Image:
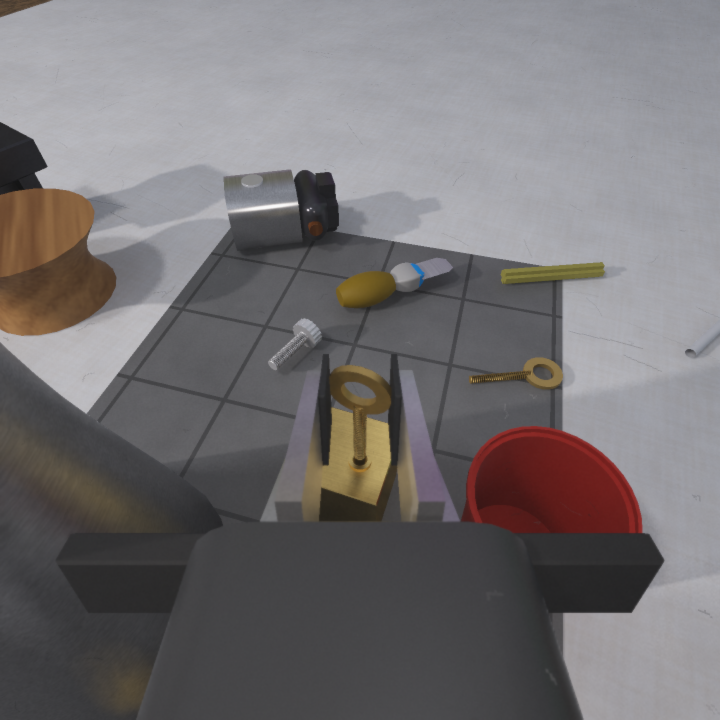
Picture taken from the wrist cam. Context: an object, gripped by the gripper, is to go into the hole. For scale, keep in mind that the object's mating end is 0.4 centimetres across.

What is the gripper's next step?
It's lined up and straight, so slide it straight in.
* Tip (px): (359, 454)
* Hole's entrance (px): (359, 459)
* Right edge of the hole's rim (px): (366, 459)
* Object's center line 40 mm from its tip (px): (359, 379)
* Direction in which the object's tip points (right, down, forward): [0.00, 0.64, 0.77]
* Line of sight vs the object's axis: 28 deg
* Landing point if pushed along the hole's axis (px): (359, 459)
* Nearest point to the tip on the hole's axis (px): (359, 454)
